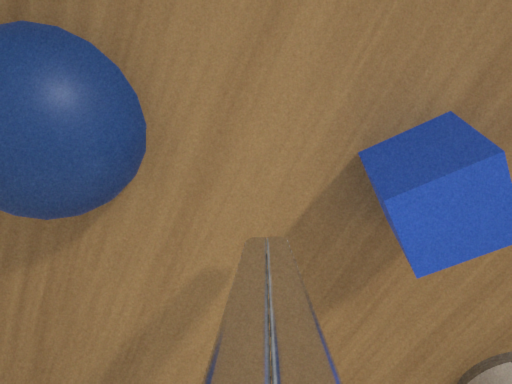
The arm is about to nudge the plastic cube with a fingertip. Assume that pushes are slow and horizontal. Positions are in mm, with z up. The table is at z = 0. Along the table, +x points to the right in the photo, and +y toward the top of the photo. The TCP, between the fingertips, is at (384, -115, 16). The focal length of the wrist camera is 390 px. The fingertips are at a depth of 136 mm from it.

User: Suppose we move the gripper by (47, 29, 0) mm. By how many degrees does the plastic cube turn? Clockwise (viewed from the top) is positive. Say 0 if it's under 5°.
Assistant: 41
